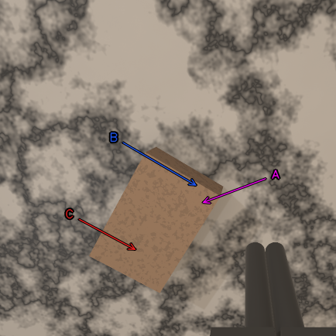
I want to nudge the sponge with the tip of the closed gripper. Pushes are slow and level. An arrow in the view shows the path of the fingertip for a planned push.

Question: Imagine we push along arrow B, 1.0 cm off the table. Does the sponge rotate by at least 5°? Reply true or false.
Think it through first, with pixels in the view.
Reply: The push goes from (122, 142) to (195, 185).
In the view, it goes mostly right.
The center of mass is at (158, 220).
The push's line passes above the center of mass.
Pushing right, above the center of mass, turns it clockwise.
Answer: true
